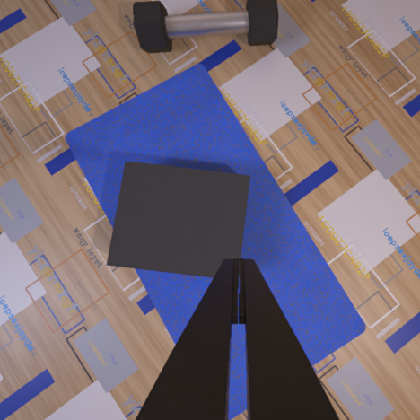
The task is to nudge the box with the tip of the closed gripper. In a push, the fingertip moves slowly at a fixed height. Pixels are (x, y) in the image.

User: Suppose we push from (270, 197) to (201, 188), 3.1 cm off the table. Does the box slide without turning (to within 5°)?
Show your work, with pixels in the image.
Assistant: In the image, it goes mostly left.
The center of mass is at (184, 221).
The push's line passes above the center of mass.
Pushing left, above the center of mass, turns it counterclockwise.
Answer: No
